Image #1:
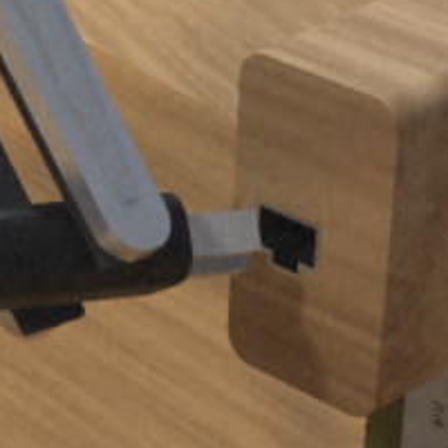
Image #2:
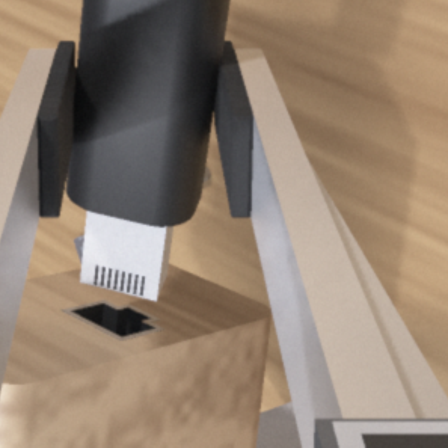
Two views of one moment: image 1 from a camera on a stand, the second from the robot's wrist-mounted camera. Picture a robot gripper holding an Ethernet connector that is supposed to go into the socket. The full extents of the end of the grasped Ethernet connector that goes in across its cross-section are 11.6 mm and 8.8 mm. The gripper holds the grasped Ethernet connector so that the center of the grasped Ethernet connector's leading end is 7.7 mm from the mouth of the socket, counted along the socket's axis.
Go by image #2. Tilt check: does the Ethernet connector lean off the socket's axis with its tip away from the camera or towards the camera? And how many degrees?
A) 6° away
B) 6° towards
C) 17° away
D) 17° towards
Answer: C
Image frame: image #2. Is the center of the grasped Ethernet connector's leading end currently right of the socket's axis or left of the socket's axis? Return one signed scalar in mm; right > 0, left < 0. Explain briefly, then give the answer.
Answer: Tip at (123, 280), socket at (112, 319)
Gap along the axis ≈ 7.7 mm
Pushed straight in, it lands at (119, 328)
Its miss has a component of 7.6 px right
Scale that way ≈ 6.64 px/mm
Offset = 7.6 / 6.64 = 1.1 mm
Answer: 1.1
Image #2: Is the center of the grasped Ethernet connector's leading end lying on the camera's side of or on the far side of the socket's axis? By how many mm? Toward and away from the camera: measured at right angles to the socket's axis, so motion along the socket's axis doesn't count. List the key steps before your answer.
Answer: Image #2: tip at (123, 280), socket at (112, 319)
Image #1: tip at (238, 237), socket at (286, 236)
Let g be the gap along the axis, d the offset away from image #2's camera, and s the offset to the right in image #2
s ≈ 1.1 mm
In image #2 it looks 5.9 mm out along the axis: 0.93 g + 0.36 d = 5.9
In image #1 it looks -3.3 mm across the axis (down is positive): 0.99 d + 0.13 s = -3.3
Solving: g = 7.7 mm, d = -3.5 mm
Answer: camera's side, 3.5 mm
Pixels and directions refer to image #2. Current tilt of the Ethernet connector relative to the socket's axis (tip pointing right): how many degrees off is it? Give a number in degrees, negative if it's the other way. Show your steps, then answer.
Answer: Tip at (123, 280)
30 mm back along its center line: (144, 102)
If it were straight, that would be at (142, 81)
The difference has a component of 3.8 px right
At about 7.12 px/mm, that's 3.8 / 7.12 = 0.5 mm
Its tail end leans asin(0.5 / 30) = 1° that way, so its tip points left
Answer: -1
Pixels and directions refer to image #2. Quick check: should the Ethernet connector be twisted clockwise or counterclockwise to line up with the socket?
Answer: clockwise
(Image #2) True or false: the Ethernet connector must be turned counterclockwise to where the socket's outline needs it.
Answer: False
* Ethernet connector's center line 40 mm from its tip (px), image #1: (22, 257)
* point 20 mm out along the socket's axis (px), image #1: (198, 279)
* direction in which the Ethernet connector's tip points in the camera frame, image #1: [0.90, -0.14, 0.42]
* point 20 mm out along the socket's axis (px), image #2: (124, 193)
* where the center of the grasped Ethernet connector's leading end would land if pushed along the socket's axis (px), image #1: (272, 221)
